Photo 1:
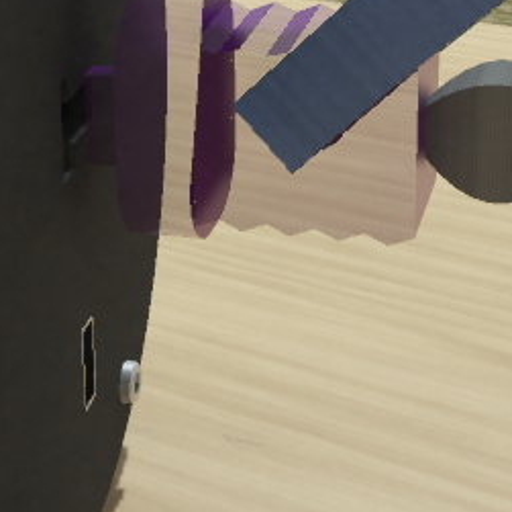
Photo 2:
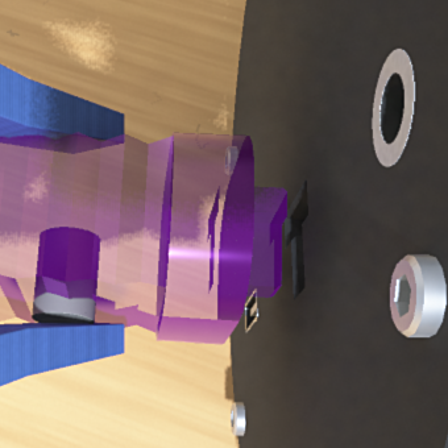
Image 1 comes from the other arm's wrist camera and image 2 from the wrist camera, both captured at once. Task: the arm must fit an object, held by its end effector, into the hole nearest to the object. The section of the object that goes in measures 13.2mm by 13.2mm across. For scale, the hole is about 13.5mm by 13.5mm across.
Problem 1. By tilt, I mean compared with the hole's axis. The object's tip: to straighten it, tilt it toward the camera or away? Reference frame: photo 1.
Toward, by 2°.

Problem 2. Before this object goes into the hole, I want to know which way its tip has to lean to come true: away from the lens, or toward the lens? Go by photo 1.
Toward the lens

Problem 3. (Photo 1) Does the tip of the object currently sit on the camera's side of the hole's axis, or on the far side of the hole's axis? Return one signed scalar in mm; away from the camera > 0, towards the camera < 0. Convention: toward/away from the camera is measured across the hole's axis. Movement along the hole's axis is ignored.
+0.5

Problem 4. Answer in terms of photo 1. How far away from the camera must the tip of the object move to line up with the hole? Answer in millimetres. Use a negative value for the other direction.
-0.5

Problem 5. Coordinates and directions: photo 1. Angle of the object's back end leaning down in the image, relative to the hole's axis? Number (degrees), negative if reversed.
+1

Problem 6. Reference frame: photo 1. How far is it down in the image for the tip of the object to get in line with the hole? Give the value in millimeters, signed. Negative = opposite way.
+1.9

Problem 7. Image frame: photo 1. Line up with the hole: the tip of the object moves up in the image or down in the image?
Down

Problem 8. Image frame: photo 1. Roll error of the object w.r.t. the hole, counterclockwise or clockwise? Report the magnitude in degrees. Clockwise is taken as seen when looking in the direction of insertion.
0°
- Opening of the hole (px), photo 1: x=77, y=115
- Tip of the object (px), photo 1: x=99, y=103
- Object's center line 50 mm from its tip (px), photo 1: x=467, y=128
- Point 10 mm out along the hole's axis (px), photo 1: x=145, y=119
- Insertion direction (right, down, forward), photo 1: [-0.93, -0.06, 0.36]
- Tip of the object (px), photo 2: x=277, y=248
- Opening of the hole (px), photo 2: x=296, y=245
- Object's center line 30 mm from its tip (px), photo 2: x=70, y=237
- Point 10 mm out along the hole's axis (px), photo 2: x=227, y=244
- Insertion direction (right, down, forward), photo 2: [1.00, 0.02, -0.09]
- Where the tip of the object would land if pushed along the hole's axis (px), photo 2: x=299, y=249
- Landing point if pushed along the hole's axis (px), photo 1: x=78, y=102
